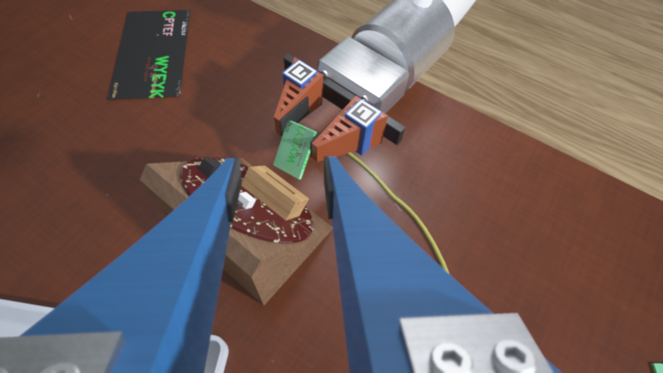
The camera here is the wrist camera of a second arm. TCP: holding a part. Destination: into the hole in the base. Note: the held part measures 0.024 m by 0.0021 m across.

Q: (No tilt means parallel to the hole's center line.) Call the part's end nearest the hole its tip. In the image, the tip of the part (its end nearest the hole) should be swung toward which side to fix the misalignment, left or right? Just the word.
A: left

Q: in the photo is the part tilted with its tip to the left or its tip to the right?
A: right

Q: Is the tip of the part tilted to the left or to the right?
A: The tip is tilted to the right.

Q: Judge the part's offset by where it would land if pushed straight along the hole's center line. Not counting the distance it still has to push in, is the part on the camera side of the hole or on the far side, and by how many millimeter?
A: On the far side, 11 mm.

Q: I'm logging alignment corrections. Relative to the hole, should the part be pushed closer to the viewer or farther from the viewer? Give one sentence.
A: It should be pushed closer to the viewer.

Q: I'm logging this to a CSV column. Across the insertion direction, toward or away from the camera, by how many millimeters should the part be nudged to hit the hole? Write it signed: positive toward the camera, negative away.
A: 11

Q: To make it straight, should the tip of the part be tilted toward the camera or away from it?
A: The tip should be tilted 6° away from the camera.

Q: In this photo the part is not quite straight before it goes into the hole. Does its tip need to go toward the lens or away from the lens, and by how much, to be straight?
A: Away from the lens, 6°

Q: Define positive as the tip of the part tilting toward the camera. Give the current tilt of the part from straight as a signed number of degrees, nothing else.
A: 6
